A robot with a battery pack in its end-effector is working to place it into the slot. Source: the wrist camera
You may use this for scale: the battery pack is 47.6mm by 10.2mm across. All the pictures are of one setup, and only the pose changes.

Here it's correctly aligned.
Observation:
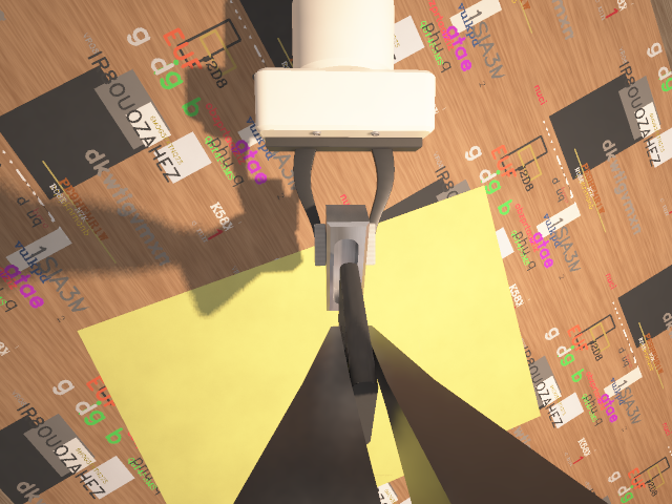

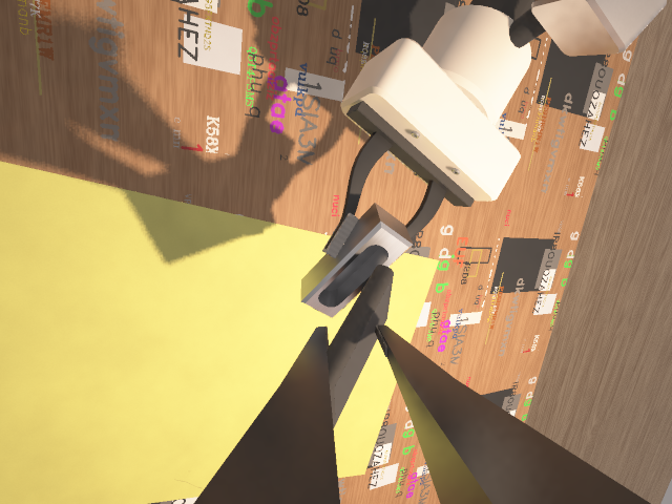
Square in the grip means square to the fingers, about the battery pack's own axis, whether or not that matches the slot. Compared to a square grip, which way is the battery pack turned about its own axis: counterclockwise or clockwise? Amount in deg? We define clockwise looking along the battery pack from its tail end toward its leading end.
counterclockwise, 2.6 degrees
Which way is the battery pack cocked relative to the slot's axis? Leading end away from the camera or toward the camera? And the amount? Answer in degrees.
toward, 2.4 degrees
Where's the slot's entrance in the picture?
(352, 277)

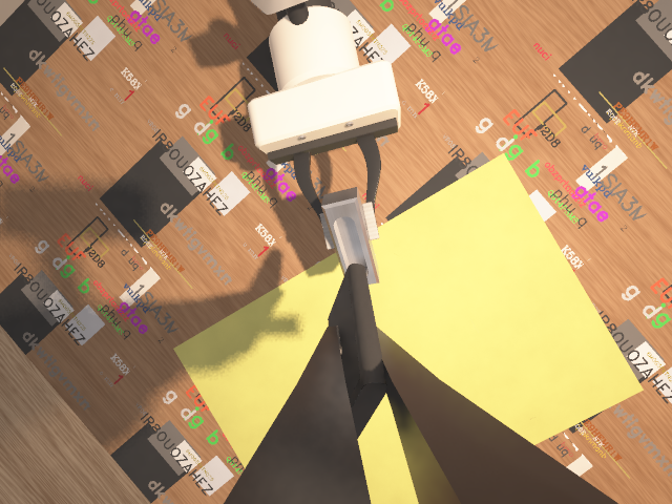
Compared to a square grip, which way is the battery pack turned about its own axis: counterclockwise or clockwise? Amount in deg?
clockwise, 15.1 degrees
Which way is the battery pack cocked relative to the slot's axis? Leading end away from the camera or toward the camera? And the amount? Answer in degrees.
toward, 5.2 degrees
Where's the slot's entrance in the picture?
(351, 250)
